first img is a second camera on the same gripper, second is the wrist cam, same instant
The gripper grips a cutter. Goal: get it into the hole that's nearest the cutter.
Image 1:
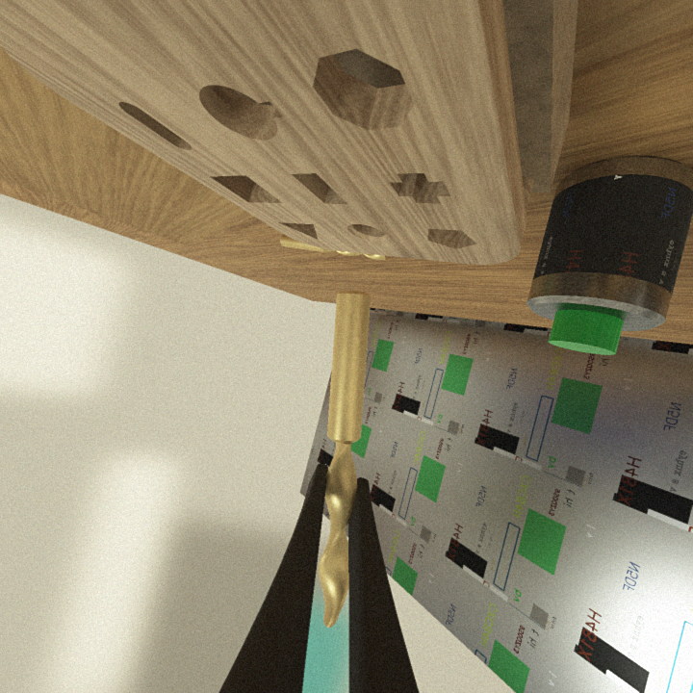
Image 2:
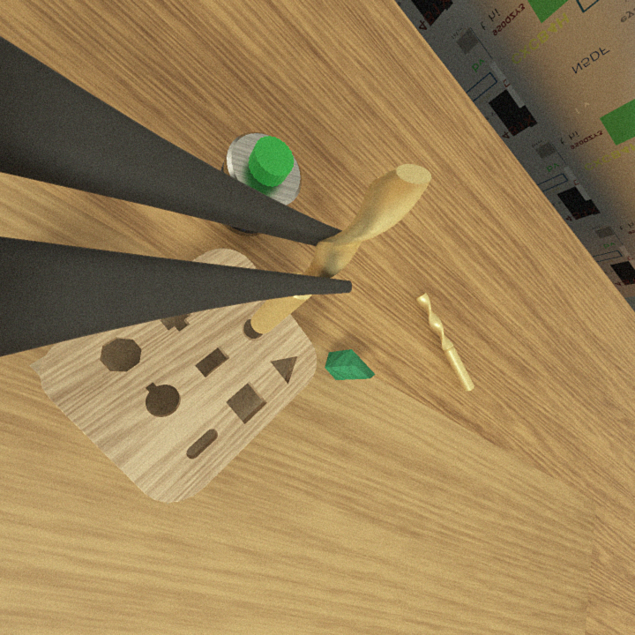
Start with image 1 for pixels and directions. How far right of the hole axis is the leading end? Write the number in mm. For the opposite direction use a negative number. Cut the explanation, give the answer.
0.5
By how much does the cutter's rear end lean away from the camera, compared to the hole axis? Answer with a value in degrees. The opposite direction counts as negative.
1
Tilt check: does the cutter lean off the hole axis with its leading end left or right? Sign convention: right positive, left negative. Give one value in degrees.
-11
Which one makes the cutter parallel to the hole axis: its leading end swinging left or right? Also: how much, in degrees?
right, 11°
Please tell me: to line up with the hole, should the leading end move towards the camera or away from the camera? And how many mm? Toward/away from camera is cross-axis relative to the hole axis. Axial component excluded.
away, 2.8 mm
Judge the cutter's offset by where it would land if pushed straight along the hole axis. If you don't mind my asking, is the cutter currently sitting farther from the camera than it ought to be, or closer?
closer
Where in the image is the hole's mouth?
(367, 233)
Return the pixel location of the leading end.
(354, 292)
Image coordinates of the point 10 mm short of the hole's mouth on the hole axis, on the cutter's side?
(360, 263)
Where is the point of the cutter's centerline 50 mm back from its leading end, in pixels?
(343, 449)
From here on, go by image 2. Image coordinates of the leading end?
(261, 323)
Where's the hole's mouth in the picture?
(254, 328)
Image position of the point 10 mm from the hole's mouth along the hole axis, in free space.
(260, 326)
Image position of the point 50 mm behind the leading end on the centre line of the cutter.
(305, 280)
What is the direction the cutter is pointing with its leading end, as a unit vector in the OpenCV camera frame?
[-0.47, 0.31, 0.83]
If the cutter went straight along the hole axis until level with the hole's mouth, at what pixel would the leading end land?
(249, 327)
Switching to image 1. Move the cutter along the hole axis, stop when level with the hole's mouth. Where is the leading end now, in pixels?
(370, 231)
